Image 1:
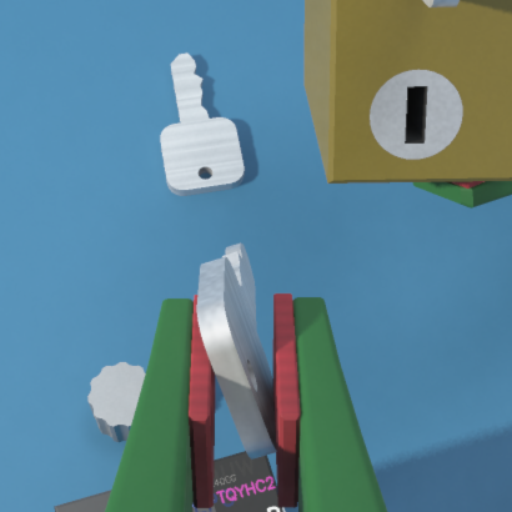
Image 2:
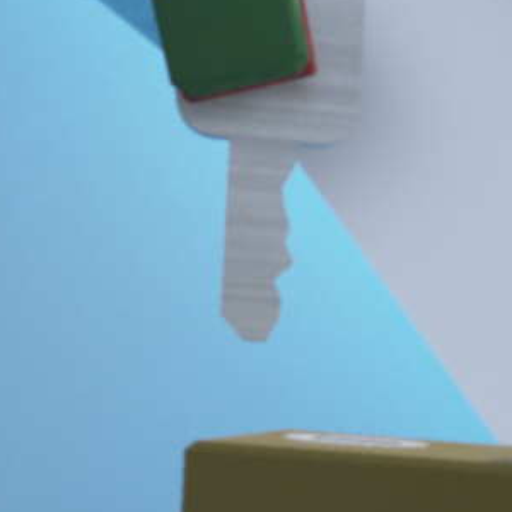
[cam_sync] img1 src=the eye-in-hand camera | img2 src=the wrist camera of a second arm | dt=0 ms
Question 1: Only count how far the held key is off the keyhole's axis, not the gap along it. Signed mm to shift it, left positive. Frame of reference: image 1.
-32 mm
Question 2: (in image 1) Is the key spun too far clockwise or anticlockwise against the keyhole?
anticlockwise
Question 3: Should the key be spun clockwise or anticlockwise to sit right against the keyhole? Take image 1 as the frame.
clockwise
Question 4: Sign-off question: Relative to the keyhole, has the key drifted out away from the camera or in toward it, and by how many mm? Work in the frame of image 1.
Out away from the camera, 12 mm
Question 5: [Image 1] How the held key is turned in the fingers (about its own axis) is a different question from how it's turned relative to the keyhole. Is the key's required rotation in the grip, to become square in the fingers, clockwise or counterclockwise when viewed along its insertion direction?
Clockwise
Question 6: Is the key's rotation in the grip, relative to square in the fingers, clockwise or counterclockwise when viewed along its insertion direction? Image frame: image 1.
Counterclockwise
